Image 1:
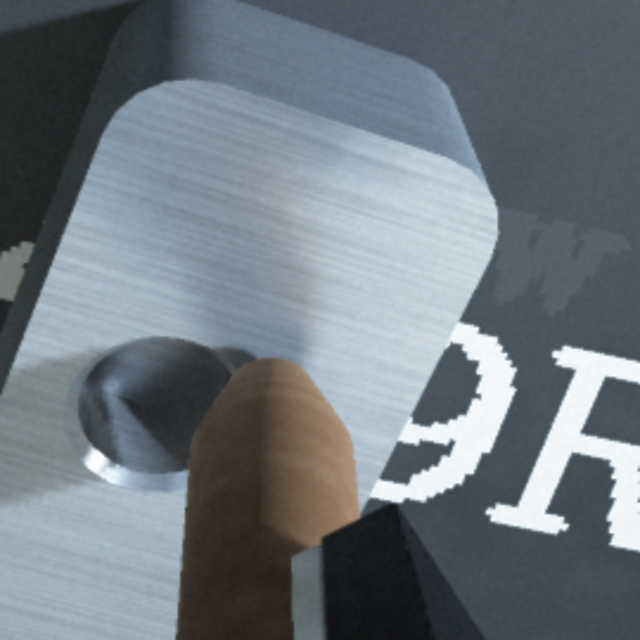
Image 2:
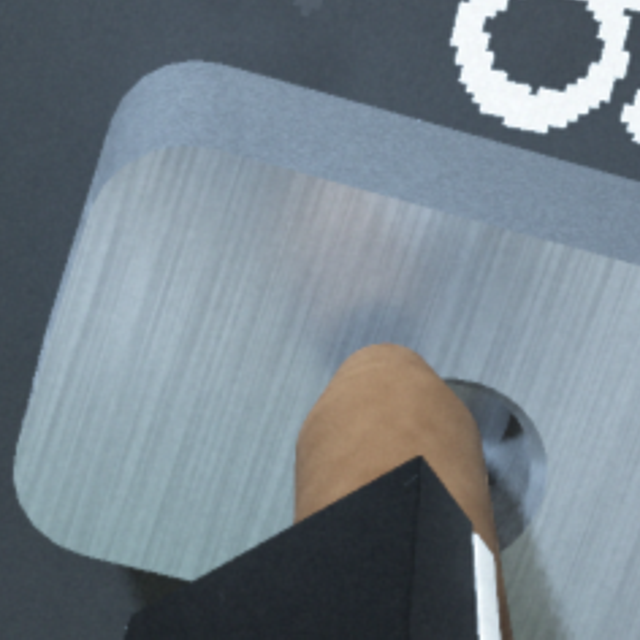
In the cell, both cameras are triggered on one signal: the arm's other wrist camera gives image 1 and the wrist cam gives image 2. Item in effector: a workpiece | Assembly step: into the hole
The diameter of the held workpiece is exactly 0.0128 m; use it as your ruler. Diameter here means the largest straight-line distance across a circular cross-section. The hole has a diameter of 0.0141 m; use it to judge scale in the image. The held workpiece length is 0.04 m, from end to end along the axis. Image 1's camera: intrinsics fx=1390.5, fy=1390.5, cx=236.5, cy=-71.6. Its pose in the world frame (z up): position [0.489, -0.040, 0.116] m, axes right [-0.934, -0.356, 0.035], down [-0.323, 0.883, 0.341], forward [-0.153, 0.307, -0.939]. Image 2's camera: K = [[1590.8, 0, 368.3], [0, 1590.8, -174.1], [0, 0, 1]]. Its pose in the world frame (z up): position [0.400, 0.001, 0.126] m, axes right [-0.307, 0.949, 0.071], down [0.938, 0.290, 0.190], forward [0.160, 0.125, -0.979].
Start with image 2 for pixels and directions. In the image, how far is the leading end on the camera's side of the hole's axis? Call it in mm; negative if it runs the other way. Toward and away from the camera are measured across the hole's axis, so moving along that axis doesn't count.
9.7

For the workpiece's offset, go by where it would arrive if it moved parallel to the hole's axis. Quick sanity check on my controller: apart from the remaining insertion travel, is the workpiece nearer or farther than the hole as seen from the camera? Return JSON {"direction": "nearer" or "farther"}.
{"direction": "nearer"}

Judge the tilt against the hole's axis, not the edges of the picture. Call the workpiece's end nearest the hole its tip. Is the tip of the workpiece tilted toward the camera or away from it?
toward

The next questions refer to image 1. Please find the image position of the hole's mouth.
x=159, y=416

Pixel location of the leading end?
x=271, y=396

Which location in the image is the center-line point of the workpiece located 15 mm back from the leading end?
x=272, y=526

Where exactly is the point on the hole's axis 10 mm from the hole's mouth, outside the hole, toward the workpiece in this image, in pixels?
x=157, y=501

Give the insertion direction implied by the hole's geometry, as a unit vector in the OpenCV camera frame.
[-0.04, -0.34, 0.94]

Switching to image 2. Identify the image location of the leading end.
x=384, y=389

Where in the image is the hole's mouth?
x=441, y=476

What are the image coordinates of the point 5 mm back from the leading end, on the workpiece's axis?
x=387, y=432

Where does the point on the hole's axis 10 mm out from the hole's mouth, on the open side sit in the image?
x=458, y=561

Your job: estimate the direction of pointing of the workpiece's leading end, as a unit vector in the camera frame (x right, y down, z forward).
[-0.03, -0.24, 0.97]

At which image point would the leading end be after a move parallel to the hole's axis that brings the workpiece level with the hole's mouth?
x=381, y=368

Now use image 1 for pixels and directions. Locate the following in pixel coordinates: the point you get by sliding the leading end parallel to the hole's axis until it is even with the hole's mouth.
x=269, y=373

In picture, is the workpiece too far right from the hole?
Yes

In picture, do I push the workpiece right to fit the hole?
No
